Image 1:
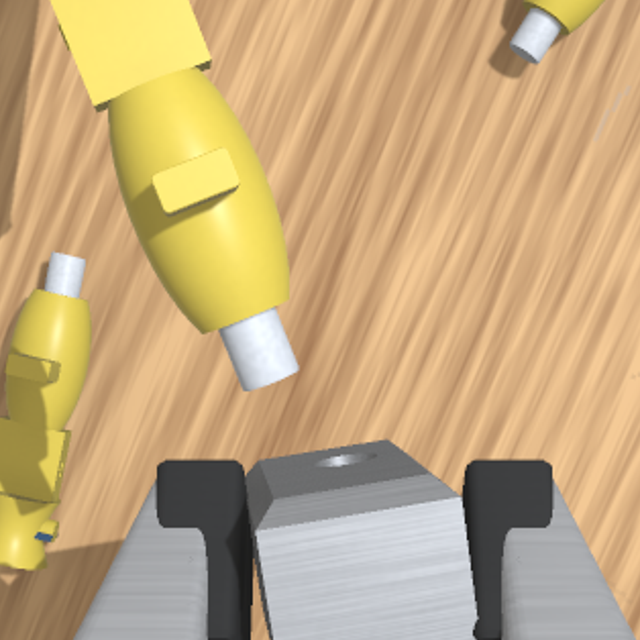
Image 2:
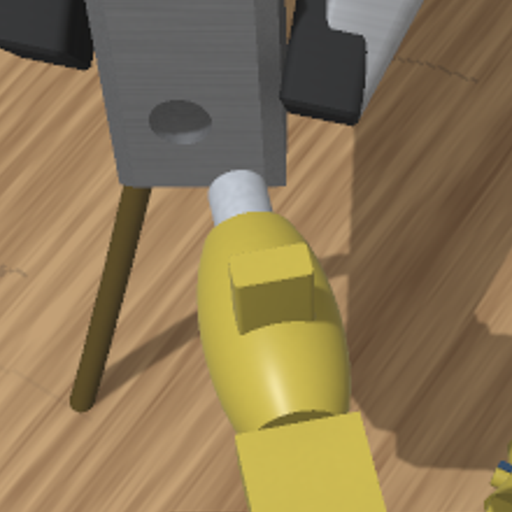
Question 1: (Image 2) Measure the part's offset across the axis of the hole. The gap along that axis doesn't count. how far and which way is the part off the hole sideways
6 mm right

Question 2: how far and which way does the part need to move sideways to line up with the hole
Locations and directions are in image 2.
6 mm left

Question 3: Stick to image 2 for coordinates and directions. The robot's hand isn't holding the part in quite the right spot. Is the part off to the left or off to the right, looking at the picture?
It's off to the right.

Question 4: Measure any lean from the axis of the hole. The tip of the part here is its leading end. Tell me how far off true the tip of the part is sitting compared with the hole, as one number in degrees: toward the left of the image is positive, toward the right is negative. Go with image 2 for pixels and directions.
13°

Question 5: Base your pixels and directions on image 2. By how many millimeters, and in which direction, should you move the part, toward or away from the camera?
1 mm away from the camera

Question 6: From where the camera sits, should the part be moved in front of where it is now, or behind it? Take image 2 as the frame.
behind

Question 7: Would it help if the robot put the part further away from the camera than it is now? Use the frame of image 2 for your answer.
Yes
